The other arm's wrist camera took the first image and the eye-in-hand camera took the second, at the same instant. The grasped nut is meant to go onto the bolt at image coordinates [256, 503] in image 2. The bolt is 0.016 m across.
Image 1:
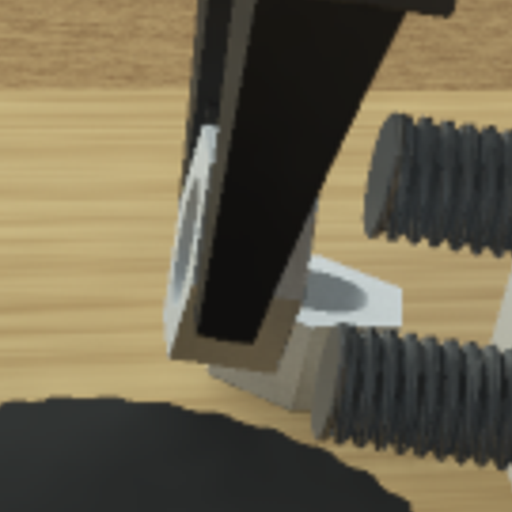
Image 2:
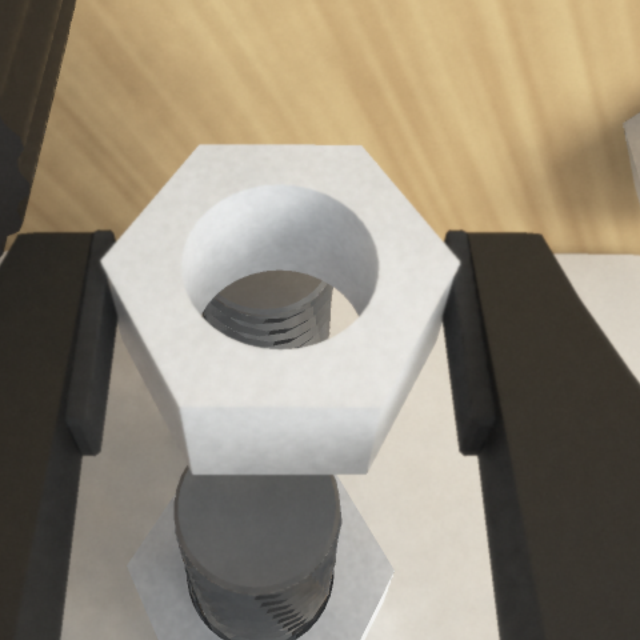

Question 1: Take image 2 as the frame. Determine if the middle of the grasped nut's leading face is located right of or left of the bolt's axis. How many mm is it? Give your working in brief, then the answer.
Leading end at (279, 342), bolt at (256, 503)
Gap along the axis ≈ 7.2 mm
Pushed straight on, it lands at (279, 376)
Its miss has a component of 25.0 px right
Scale that way ≈ 10.39 px/mm
Offset = 25.0 / 10.39 = 2.4 mm
Final answer: 2.4 mm right

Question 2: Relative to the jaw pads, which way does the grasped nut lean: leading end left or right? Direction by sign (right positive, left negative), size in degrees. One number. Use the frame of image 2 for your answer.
0

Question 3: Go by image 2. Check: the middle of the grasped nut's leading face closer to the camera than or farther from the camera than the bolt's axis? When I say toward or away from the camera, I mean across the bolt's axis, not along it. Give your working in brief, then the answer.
Image 2: leading end at (279, 342), bolt at (256, 503)
Image 1: leading end at (294, 257), bolt at (378, 175)
Let g be the gap along the axis, d the offset away from image 2's camera, and s the offset to the right in image 2
s ≈ 2.4 mm
In image 2 it looks 14.1 mm out along the axis: 0.32 g + 0.95 d - 0.04 s = 14.1
In image 1 it looks 8.1 mm out along the axis: 0.98 g + 0.05 d + 0.17 s = 8.1
Solving: g = 7.2 mm, d = 12.5 mm
Final answer: farther
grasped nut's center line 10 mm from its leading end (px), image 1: (214, 245)
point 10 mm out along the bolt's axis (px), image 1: (296, 162)
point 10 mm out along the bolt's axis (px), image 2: (254, 461)
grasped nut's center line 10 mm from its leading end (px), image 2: (280, 285)
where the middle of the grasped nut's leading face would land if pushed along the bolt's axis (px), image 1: (352, 266)

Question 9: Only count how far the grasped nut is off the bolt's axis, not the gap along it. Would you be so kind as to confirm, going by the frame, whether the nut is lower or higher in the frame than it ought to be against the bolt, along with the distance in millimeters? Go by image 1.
Lower, 11.3 mm

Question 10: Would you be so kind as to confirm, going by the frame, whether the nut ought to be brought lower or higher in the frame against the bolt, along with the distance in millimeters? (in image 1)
Higher, 11.3 mm

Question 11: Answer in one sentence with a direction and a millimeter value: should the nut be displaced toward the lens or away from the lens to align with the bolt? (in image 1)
It should be displaced 6.0 mm toward the lens.
